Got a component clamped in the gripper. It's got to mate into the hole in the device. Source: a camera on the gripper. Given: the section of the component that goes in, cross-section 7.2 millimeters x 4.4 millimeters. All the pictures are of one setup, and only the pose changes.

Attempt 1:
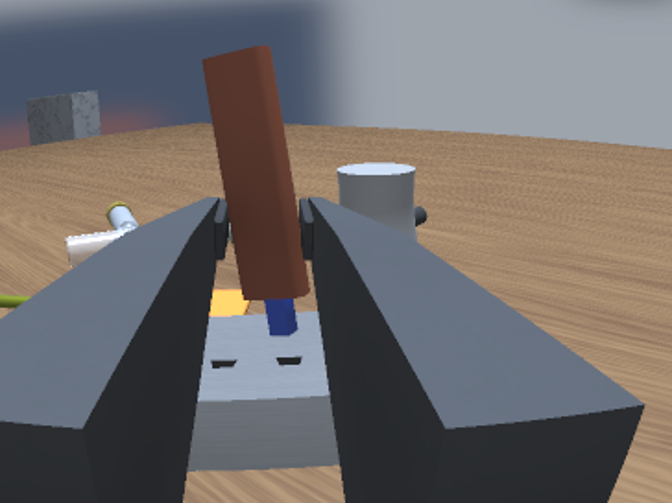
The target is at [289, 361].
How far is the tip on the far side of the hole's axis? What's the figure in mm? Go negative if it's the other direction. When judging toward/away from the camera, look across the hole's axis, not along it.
-2.4
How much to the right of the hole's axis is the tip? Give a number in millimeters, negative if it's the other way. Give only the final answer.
-1.5
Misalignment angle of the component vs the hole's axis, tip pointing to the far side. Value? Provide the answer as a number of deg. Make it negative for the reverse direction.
-6
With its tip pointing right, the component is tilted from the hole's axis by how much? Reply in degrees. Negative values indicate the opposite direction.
6
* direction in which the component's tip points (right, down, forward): [0.16, 0.98, 0.13]

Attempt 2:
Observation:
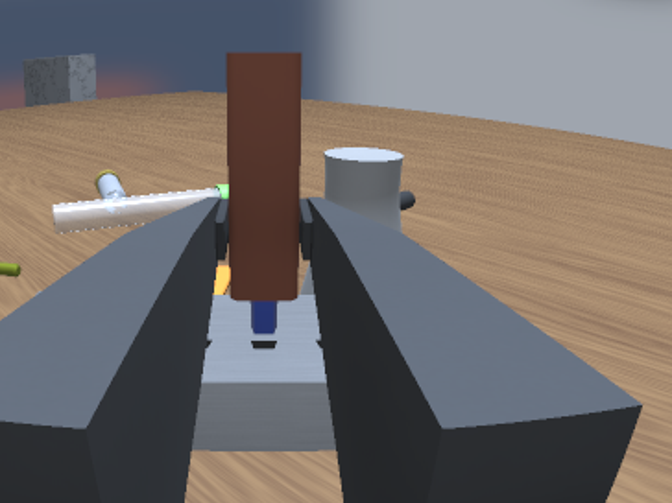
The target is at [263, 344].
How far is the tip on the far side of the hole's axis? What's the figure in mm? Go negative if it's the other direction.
0.0
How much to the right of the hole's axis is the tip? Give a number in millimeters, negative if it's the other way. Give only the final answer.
0.0
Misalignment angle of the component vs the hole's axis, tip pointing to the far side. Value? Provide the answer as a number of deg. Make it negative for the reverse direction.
0
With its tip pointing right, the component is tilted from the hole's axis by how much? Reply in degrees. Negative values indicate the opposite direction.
0
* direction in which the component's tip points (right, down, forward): [0.00, 0.96, 0.29]

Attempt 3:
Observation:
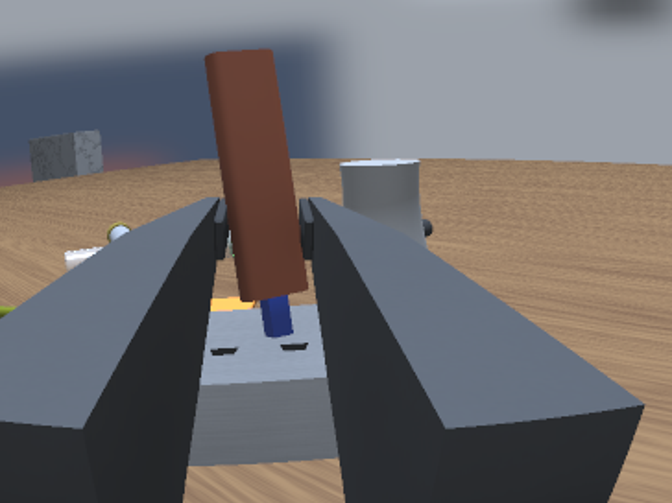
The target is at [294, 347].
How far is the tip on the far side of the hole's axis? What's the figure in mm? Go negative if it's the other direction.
2.3
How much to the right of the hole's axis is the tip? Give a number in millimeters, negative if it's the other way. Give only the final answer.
-3.2
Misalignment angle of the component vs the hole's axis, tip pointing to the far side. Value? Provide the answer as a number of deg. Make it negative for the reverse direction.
-8
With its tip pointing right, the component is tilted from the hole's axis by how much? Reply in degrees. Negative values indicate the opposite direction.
5
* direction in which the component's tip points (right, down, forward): [0.15, 0.99, 0.03]

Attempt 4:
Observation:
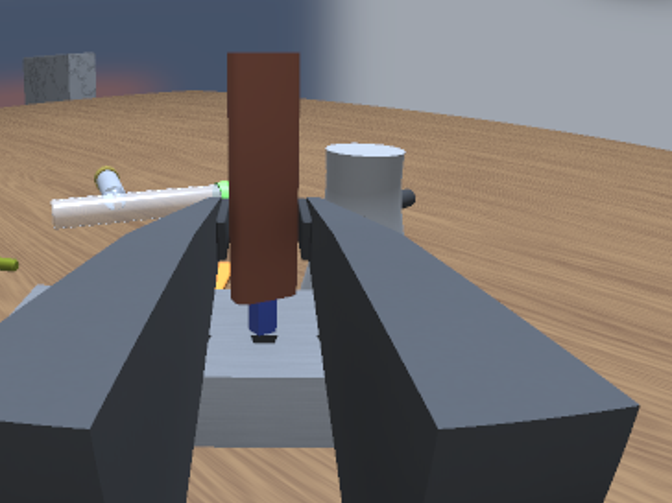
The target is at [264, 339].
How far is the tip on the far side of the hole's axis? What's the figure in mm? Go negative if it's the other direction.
1.3
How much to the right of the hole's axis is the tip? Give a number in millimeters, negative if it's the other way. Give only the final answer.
-0.1
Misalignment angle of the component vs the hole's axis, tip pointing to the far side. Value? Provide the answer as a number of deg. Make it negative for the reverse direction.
0
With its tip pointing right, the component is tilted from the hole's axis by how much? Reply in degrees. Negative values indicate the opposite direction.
0
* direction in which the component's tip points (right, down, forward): [0.00, 0.96, 0.29]

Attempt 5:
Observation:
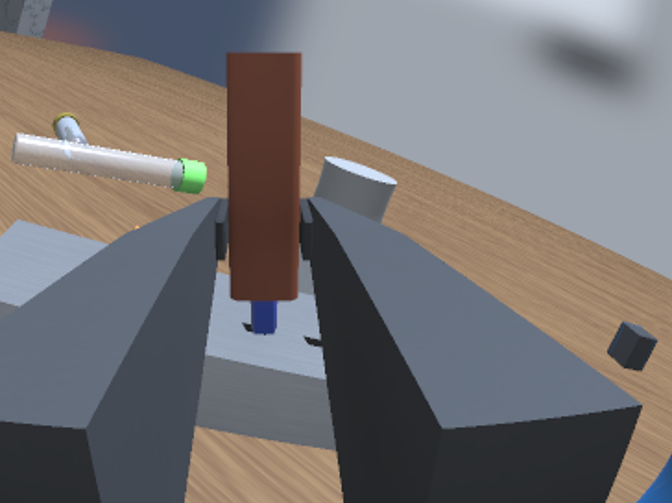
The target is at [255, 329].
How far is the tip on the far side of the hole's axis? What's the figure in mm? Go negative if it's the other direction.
-1.7
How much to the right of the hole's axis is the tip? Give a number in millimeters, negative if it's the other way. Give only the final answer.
2.4
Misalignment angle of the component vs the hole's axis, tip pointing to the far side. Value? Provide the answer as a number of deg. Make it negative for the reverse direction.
3
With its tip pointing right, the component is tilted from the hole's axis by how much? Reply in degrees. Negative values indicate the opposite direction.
17
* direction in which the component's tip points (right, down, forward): [0.00, 0.96, 0.29]

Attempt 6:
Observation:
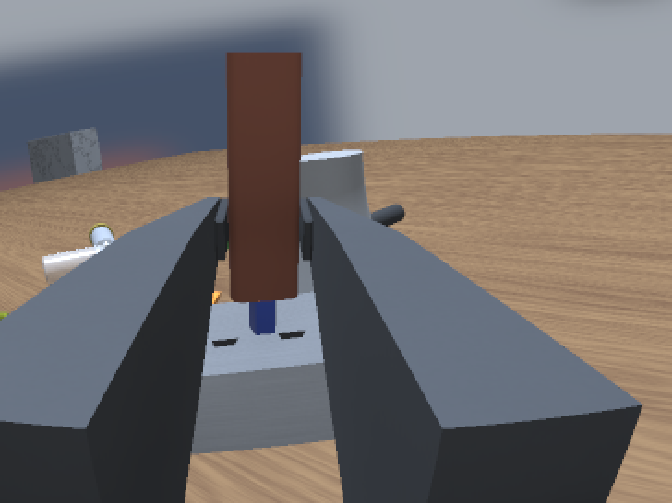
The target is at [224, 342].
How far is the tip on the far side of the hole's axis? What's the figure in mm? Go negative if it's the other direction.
1.9
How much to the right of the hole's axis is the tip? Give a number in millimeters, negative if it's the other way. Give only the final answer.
10.9
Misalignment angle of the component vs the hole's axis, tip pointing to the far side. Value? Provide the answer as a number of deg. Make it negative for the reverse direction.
7
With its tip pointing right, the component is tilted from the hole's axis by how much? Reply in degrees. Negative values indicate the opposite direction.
-7
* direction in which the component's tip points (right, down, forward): [0.00, 0.96, 0.29]

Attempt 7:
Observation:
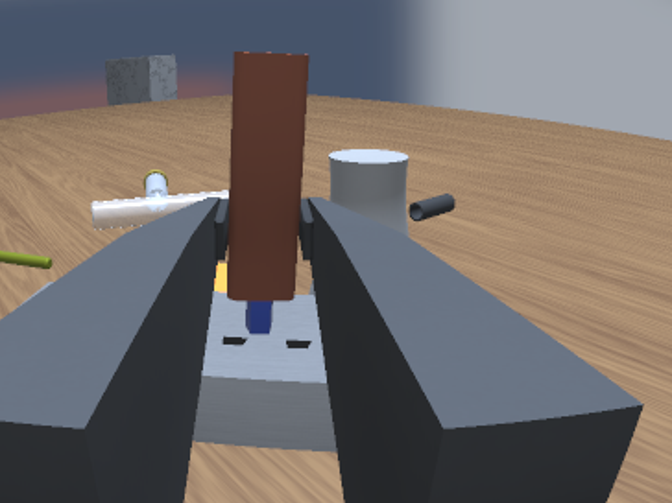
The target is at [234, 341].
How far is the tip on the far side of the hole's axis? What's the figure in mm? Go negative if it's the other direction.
-4.4
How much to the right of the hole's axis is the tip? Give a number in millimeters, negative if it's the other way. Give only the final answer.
7.0
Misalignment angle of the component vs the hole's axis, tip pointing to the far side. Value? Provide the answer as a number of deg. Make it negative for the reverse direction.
1
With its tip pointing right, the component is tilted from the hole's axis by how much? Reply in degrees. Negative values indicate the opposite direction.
-4
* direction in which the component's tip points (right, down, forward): [-0.04, 0.95, 0.30]

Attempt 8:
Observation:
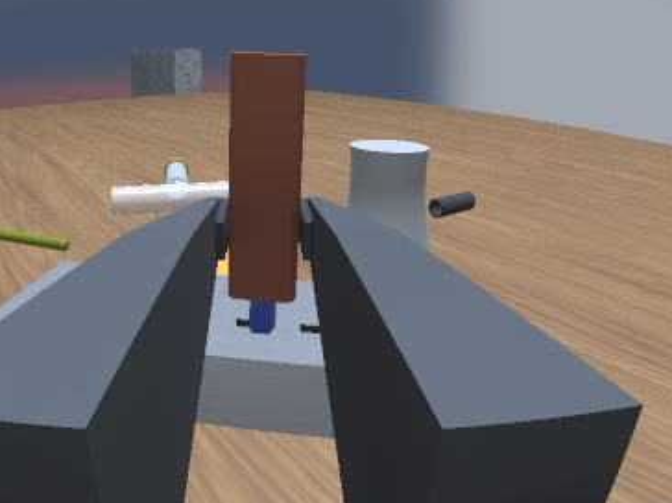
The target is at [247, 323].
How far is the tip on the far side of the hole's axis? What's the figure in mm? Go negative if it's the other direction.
-4.5
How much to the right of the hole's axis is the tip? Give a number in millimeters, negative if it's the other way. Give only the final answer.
3.8
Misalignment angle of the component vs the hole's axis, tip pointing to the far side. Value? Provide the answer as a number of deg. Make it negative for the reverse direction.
2
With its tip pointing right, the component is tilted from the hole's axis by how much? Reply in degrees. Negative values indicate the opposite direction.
-1
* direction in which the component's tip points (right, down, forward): [-0.02, 0.95, 0.32]
